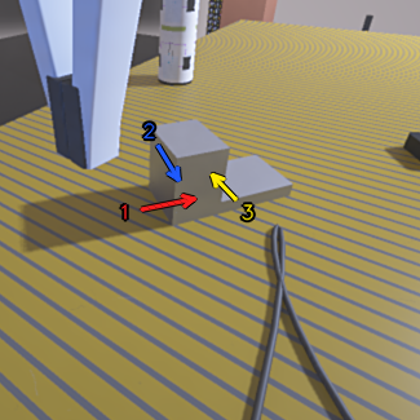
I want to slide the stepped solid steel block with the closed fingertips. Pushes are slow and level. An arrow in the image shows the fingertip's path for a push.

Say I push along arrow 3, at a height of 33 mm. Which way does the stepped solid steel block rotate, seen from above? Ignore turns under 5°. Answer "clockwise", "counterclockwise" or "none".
none
